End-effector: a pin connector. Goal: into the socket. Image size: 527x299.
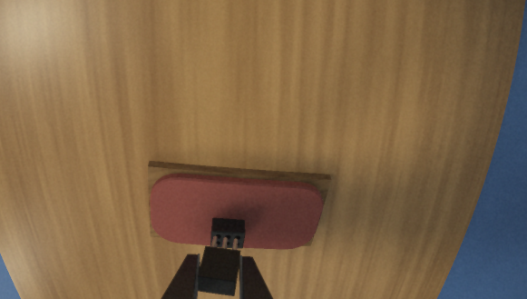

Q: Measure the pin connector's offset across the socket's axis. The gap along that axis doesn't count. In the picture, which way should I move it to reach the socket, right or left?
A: right
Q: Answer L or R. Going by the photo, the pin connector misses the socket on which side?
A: L
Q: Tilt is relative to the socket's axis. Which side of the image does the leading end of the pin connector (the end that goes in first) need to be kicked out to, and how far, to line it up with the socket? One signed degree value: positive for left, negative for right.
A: 8°
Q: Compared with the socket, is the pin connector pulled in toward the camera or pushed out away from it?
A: Pulled in
